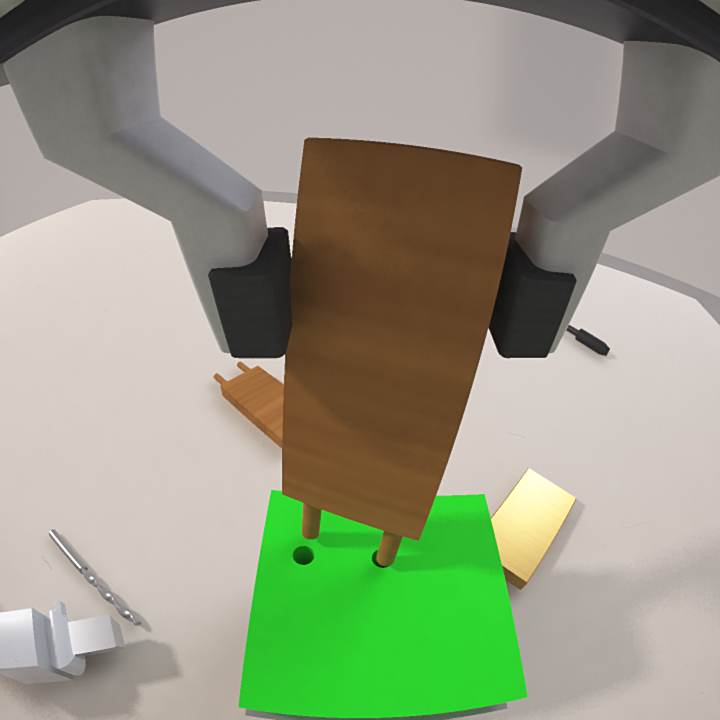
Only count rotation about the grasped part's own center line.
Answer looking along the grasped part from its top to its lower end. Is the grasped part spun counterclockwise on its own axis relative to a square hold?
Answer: no
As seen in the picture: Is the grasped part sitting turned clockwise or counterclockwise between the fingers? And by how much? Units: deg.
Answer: clockwise, 18 degrees
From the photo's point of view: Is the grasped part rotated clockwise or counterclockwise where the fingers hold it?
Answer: clockwise
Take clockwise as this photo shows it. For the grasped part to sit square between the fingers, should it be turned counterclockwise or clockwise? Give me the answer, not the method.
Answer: counterclockwise
